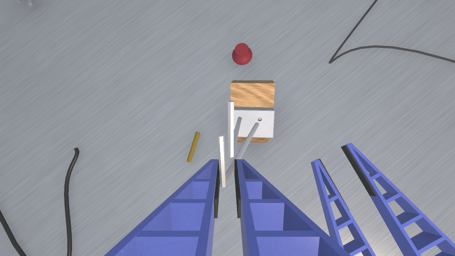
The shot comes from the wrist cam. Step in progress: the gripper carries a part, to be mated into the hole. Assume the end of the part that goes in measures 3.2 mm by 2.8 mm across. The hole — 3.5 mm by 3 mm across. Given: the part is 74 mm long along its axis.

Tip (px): [257, 123]
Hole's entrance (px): [259, 119]
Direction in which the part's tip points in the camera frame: [0.33, -0.40, 0.85]
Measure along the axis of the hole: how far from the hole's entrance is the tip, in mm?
Hard to tell from nearly end-on: roughly 0 to 16 mm. A look from the side would help.
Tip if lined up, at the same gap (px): [259, 120]
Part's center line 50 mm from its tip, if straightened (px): [258, 148]
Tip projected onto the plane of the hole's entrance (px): [257, 122]
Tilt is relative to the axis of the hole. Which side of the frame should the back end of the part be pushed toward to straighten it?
Right
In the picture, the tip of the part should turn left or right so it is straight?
left
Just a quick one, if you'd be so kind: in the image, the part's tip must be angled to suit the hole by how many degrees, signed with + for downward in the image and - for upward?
+8.2°
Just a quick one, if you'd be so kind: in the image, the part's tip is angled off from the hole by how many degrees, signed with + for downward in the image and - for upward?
-8.2°
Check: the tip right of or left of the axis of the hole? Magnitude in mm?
Left, 1.8 mm
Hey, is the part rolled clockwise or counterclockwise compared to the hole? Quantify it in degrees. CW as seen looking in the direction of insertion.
Hard to tell from this view: somewhere between 39.0° clockwise and 19.0° counterclockwise. A closer look or another angle would help.
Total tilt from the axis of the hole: 15.5°
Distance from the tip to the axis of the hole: 3.0 mm
